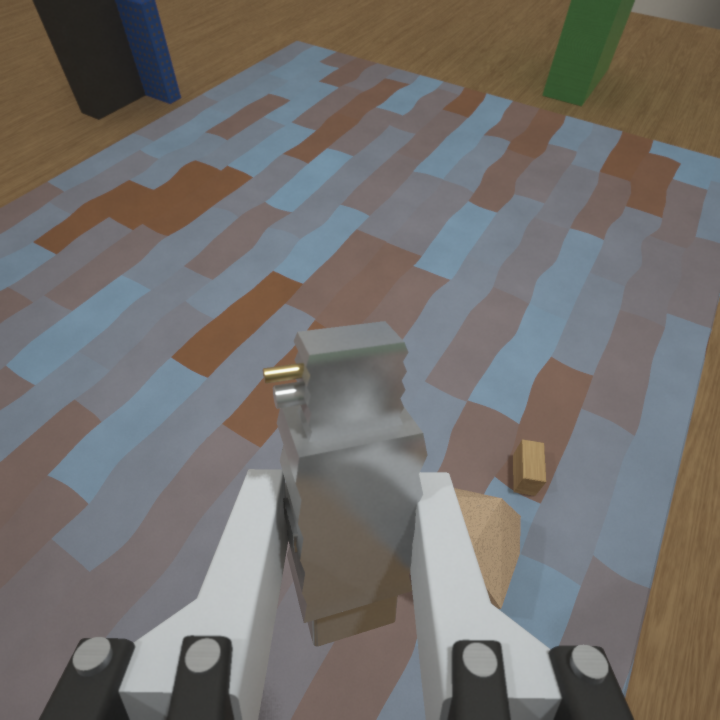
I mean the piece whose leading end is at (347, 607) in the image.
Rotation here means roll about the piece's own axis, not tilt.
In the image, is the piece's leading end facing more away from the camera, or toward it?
Away

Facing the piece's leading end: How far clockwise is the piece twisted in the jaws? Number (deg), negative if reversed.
19

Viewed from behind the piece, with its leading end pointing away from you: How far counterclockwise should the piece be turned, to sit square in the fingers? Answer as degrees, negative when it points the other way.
-19

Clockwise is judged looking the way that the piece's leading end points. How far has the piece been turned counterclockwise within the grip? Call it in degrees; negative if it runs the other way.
19

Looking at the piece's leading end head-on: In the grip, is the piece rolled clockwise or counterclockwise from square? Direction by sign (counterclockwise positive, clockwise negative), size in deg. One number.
-19
